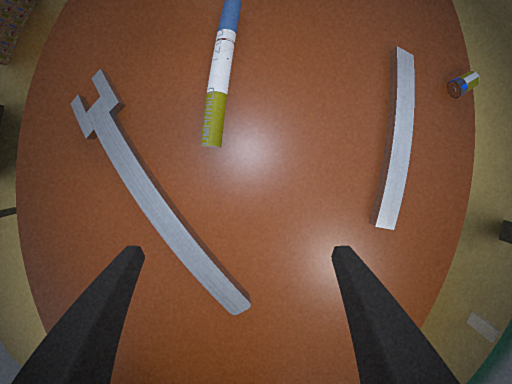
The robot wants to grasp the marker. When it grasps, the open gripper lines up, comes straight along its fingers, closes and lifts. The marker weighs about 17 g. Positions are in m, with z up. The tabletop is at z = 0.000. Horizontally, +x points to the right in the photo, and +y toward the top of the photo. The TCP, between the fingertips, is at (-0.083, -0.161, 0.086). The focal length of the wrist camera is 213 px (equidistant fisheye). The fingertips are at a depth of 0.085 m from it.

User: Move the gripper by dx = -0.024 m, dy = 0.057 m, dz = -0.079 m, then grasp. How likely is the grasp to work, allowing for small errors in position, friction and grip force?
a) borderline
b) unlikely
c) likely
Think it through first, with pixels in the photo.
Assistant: Open fingertips: (161, 143) and (266, 139)
Their height above the table: 0.007 m
Way in: clear.
The fingers overlap it by 0.010 m from their tips.
Width at the pads: 0.016 m
Once gripped, the pads press on it head-on.
Weight: about 17 g
Center of mass: (221, 62)
The pads can hold that.
Answer: c

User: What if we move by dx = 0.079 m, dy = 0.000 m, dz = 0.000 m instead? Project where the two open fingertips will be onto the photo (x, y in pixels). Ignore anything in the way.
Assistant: (321, 254) and (449, 236)

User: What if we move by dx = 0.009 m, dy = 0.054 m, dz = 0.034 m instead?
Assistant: (102, 108) and (408, 105)
